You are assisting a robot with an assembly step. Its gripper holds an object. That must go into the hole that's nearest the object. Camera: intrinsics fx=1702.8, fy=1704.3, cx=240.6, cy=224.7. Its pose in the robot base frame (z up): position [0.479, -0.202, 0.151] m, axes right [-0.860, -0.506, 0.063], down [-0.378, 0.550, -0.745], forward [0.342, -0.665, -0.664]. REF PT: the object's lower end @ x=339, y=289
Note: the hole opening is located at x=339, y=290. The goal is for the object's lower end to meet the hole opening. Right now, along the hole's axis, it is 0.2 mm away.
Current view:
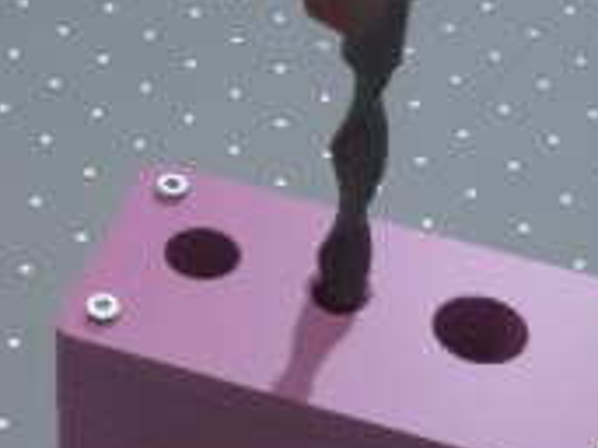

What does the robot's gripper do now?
It's lined up and straight, so guide it straight in.

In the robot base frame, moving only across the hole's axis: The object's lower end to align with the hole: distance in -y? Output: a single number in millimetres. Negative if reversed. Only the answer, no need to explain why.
0.0

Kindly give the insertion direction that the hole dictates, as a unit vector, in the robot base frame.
[0.00, 0.00, -1.00]

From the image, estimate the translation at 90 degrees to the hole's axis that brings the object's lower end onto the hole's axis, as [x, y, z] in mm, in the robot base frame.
[0.0, 0.0, 0.0]
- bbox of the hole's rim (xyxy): [311, 271, 367, 310]
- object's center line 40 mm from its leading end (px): x=371, y=54
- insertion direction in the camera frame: [-0.06, 0.75, 0.66]
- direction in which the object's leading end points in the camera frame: [-0.06, 0.74, 0.67]
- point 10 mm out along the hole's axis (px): x=346, y=236
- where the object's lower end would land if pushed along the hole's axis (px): x=339, y=290
